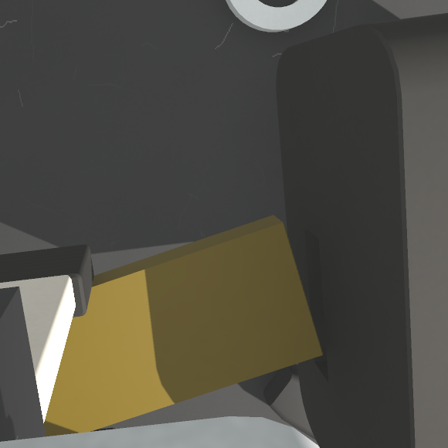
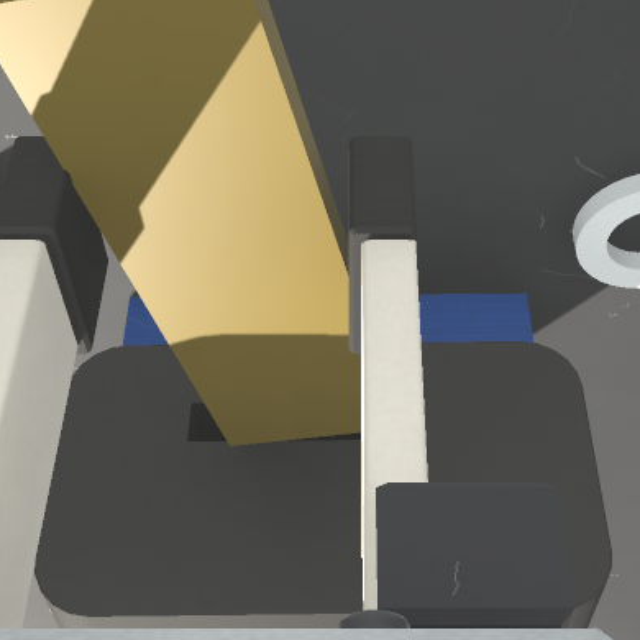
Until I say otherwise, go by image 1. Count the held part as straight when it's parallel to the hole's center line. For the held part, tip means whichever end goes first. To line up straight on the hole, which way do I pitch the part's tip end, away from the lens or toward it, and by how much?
Away from the lens, 4°

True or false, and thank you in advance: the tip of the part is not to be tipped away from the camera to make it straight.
False

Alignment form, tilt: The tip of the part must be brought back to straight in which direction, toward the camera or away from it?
The tip must be brought back 4° away from the camera.

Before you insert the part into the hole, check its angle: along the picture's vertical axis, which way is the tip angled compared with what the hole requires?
Up

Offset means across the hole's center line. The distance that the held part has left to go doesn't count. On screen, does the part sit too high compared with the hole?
Yes

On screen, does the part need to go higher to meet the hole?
No

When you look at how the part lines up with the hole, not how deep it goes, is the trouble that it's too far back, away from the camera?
No

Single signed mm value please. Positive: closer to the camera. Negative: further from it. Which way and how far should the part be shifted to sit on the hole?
-5
